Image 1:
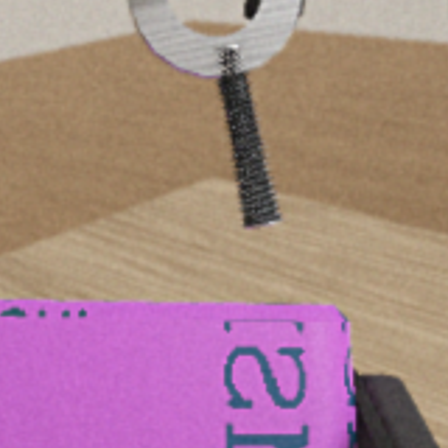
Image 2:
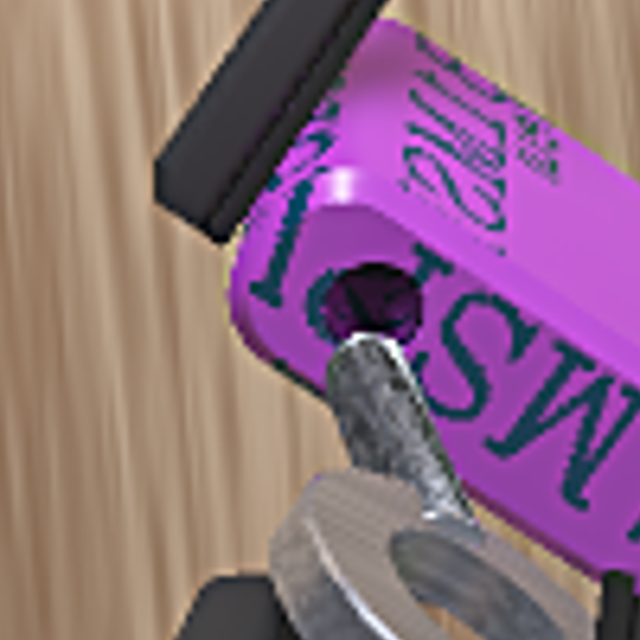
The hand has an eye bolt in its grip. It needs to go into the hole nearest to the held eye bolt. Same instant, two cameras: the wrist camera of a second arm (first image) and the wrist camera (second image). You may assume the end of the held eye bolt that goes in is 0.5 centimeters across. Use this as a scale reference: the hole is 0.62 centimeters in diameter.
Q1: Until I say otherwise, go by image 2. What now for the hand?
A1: Swing the eye bolt's rear end 14° to the left, pivoting on its leading end. Then push it straight in.
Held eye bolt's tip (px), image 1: (263, 224)
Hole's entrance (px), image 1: (264, 304)
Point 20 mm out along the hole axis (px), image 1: (257, 116)
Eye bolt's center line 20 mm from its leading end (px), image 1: (225, 47)
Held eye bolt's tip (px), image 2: (364, 371)
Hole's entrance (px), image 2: (373, 312)
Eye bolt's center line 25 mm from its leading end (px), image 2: (459, 616)
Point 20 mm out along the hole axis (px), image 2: (353, 482)
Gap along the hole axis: 8 mm
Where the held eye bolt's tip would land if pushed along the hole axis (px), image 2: (372, 309)
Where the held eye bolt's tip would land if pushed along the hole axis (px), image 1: (265, 304)
